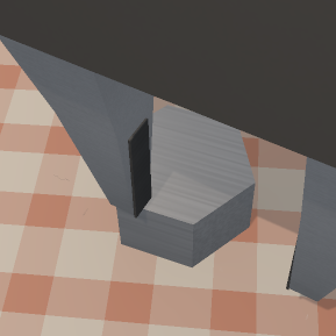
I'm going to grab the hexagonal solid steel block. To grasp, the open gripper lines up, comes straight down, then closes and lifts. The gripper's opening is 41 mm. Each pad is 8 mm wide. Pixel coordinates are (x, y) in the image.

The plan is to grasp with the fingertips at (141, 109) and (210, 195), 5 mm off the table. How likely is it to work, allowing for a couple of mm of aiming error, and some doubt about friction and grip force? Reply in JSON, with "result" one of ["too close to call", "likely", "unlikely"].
{"result": "unlikely"}
